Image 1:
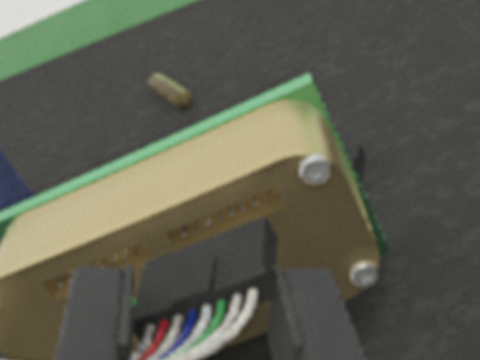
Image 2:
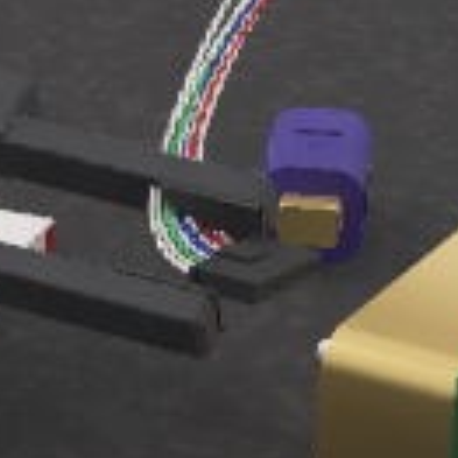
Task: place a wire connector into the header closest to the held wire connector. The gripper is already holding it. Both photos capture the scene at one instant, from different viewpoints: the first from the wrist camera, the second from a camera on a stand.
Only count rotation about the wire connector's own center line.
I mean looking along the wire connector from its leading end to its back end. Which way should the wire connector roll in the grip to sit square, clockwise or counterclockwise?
Counterclockwise
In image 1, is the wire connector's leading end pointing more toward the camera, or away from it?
Away
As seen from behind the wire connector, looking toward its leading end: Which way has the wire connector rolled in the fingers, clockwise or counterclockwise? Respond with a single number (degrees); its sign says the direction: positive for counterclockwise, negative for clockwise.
32
